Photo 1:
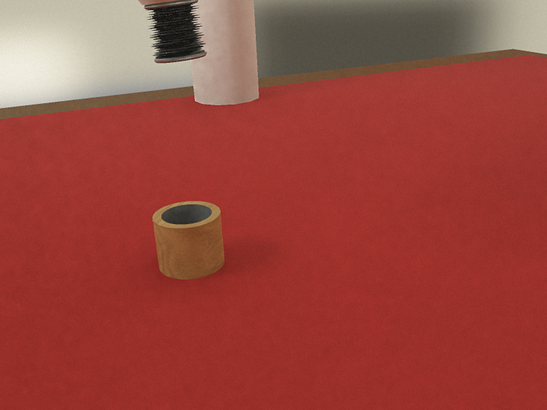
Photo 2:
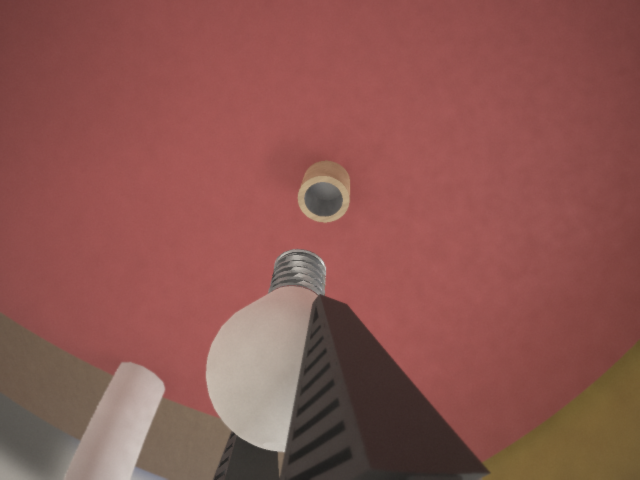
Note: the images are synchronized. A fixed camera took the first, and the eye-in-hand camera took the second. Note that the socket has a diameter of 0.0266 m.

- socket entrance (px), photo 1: (186, 213)
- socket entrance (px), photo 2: (323, 199)
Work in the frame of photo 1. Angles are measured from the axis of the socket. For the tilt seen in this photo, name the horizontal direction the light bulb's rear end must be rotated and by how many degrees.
Right, 4.3°
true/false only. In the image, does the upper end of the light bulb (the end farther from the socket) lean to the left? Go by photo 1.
true
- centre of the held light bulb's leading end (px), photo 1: (180, 58)
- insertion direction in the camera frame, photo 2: [0.09, -0.54, 0.84]
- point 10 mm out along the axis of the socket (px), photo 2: (322, 206)
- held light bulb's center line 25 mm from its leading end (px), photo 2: (295, 305)
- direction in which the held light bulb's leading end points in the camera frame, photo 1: [0.12, 0.93, 0.35]
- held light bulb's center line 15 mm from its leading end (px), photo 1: (175, 26)
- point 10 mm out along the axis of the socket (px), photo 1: (184, 196)
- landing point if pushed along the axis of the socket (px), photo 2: (316, 196)
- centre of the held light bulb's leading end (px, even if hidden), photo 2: (300, 267)
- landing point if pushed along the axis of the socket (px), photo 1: (196, 212)
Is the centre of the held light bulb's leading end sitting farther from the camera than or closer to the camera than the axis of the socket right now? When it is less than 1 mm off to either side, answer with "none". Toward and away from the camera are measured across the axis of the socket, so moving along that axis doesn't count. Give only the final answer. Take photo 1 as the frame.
none
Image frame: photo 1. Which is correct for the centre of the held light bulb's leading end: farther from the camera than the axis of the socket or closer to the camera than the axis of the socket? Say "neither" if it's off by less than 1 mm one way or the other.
neither
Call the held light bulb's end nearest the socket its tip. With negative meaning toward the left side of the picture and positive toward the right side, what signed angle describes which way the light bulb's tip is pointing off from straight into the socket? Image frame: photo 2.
-2.9°
